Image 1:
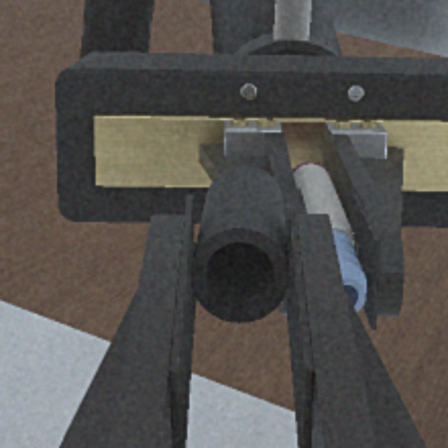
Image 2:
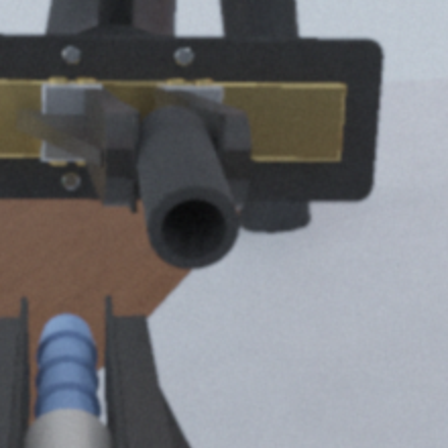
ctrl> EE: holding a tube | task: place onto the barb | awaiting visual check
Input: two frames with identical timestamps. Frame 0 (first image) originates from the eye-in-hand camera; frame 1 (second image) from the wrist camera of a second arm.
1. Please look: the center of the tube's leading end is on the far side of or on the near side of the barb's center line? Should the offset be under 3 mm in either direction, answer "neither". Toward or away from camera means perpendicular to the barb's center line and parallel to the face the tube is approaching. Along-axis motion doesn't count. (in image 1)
Near side
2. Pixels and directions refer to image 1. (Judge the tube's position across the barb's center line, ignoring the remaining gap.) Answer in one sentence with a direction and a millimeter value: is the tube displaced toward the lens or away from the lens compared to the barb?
It is displaced 21.5 mm toward the lens.
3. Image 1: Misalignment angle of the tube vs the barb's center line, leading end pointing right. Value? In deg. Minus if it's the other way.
1
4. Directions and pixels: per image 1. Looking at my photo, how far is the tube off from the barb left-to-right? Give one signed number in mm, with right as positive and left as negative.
-14.9 mm
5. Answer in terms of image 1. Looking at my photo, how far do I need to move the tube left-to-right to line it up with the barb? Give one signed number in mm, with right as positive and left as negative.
+14.9 mm
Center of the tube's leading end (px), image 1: [244, 202]
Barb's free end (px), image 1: [346, 296]
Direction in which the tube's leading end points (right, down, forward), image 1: [0.01, -0.21, 0.98]
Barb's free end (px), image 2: [66, 335]
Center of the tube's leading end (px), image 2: [193, 229]
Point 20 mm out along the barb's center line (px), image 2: [66, 278]
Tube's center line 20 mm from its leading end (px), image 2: [181, 181]
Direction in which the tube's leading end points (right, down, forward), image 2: [-0.01, 0.44, -0.90]
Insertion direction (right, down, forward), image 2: [0.01, 0.44, -0.90]
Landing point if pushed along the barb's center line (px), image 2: [193, 229]
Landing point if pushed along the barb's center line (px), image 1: [244, 202]
